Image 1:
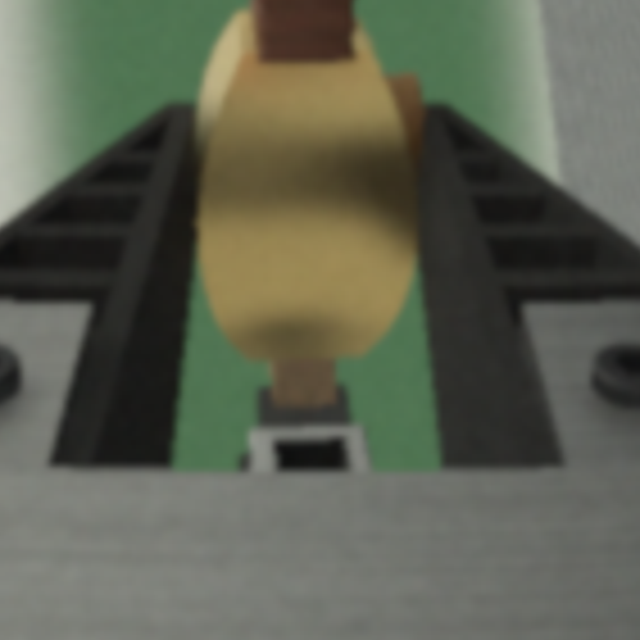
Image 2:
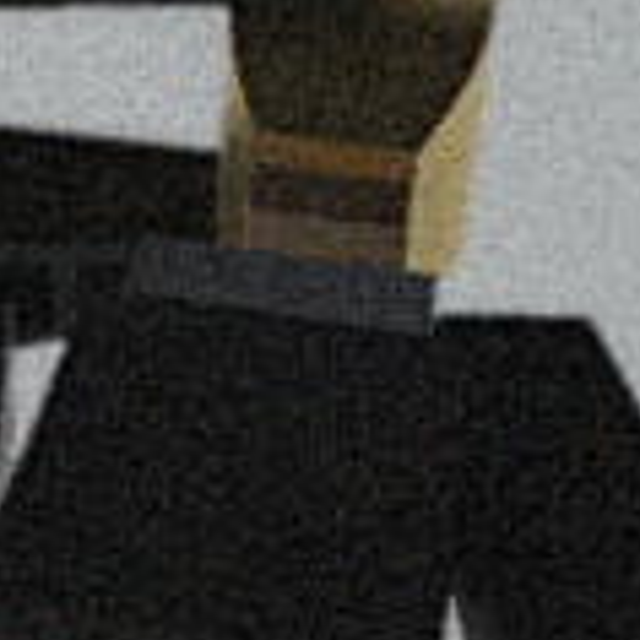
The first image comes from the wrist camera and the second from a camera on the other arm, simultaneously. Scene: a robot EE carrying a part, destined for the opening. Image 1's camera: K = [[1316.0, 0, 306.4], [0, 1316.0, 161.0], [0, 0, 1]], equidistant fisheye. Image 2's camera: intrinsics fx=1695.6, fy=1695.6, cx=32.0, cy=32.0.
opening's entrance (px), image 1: (314, 473)
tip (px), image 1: (300, 377)
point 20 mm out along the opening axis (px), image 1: (315, 311)
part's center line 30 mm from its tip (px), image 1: (300, 98)
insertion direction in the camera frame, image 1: [-0.01, 0.91, 0.42]
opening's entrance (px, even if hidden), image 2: (281, 338)
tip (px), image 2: (321, 255)
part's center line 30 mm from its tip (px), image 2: (361, 56)
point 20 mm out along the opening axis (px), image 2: (317, 171)
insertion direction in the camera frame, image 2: [-0.25, 0.43, -0.87]
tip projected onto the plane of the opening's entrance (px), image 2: (301, 359)
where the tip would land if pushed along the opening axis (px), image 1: (300, 466)

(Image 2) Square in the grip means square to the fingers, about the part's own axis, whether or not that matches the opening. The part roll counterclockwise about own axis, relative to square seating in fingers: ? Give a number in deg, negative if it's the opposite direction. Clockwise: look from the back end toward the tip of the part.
4.8

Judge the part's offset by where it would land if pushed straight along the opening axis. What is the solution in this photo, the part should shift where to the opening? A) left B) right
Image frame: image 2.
A

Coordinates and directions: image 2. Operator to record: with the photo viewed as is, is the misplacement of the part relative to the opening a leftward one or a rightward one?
Rightward

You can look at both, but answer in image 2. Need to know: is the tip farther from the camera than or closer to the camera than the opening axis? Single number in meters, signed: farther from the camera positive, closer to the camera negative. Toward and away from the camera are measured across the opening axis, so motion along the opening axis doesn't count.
0.001

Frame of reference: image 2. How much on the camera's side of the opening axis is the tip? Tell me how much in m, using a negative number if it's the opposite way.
-0.001

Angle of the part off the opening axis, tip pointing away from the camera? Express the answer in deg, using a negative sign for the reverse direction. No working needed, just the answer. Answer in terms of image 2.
-0.2

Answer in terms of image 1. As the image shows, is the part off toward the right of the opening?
No
